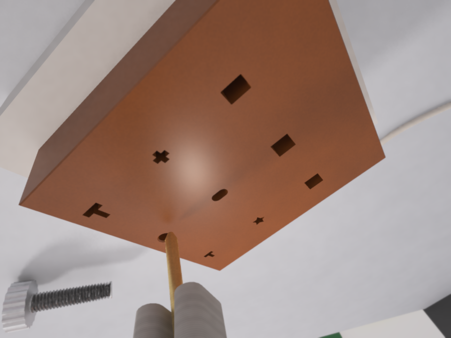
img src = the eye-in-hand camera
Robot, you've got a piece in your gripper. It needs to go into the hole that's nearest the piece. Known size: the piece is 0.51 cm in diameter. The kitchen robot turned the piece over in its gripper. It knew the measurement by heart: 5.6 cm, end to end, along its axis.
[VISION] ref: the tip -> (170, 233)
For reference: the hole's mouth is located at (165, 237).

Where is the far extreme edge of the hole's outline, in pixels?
(165, 241)
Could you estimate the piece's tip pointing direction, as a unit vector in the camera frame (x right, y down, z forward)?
[-0.24, -0.67, 0.70]
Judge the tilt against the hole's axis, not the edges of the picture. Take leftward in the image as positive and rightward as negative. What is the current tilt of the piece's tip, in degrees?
-3.1°
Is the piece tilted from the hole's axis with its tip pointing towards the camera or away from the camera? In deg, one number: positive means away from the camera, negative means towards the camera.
-1.2
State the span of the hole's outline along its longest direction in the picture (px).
13
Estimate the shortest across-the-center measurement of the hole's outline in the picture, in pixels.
7
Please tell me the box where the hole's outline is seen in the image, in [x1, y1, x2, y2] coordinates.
[158, 233, 171, 241]
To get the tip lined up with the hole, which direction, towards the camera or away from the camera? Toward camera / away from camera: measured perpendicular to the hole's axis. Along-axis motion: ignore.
Away
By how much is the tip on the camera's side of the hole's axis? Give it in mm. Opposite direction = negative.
+7.2
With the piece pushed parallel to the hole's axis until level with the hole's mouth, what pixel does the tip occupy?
(169, 227)
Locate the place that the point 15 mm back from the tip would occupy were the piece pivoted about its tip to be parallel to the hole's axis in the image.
(176, 265)
